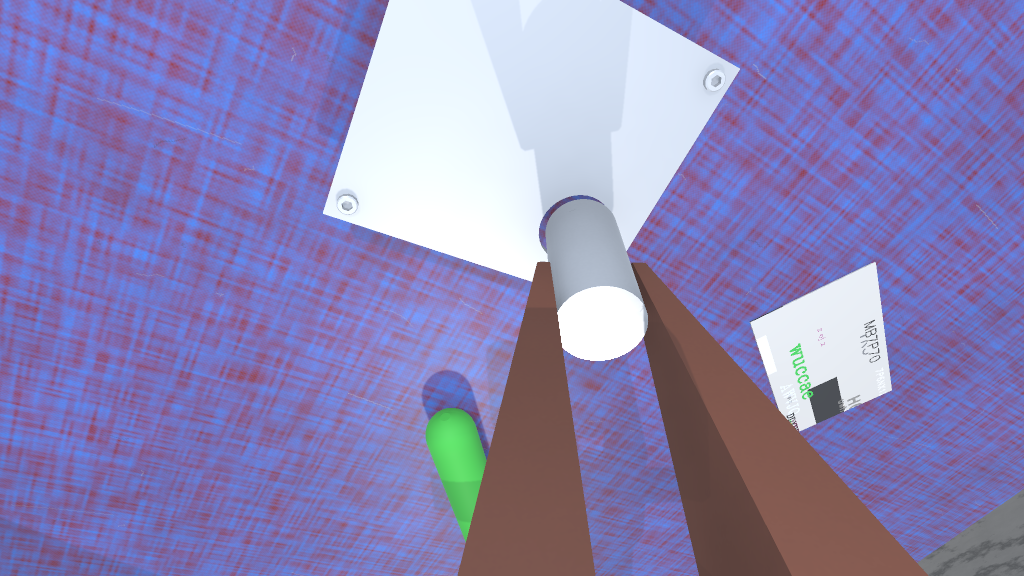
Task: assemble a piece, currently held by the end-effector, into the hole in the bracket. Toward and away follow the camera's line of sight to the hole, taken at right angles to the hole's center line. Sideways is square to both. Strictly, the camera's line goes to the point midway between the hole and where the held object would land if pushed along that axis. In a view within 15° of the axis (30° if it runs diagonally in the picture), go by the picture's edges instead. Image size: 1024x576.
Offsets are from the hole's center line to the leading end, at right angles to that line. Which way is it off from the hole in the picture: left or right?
Right
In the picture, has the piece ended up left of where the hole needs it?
No
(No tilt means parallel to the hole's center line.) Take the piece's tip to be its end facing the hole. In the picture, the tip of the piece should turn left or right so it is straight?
left
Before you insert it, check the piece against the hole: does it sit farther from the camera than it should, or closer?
Closer
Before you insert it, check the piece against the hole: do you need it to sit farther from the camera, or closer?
Farther
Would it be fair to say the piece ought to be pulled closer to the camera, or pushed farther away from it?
pushed
